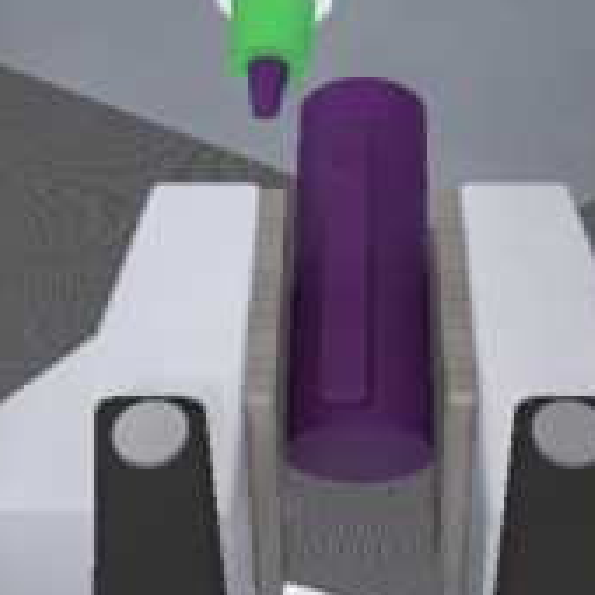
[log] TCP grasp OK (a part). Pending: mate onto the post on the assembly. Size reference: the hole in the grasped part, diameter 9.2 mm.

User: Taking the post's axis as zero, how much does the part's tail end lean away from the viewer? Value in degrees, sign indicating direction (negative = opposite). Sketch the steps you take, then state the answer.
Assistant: If it were straight, the part would be seen about 59° from end-on
It's seen about 56° from end-on
Its tail end leans 59 - 56 = 3° toward the viewer, so its leading end points away from the viewer
Answer: -3
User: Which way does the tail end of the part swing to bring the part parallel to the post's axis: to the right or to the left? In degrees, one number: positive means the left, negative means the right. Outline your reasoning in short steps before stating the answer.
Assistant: Leading end at (363, 111)
30 mm back along its center line: (359, 446)
If it were straight, that would be at (354, 453)
The difference has a component of 4.3 px to the right
At about 13.25 px/mm, that's 4.3 / 13.25 = 0.3 mm
Its tail end leans asin(0.3 / 30) = 1° that way, so its leading end points to the left
Answer: 1
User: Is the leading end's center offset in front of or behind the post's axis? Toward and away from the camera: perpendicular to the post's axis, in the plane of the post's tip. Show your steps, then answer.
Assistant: Leading end at (363, 111), post at (265, 112)
Gap along the axis ≈ 0.4 mm
Pushed straight on, it lands at (363, 107)
Its miss has a component of 10.0 px toward the viewer
Scale that way ≈ 5.82 px/mm
Offset = 10.0 / 5.82 = 1.7 mm
Answer: In front
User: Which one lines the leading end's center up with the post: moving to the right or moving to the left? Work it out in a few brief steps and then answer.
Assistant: Leading end at (363, 111), post at (265, 112)
Gap along the axis ≈ 0.4 mm
Pushed straight on, it lands at (363, 107)
Its miss has a component of 97.4 px to the right
Scale that way ≈ 11.12 px/mm
Offset = 97.4 / 11.12 = 8.8 mm
Answer: Left
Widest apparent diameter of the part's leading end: 126 px
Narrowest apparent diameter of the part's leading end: 71 px
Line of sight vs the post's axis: 59°
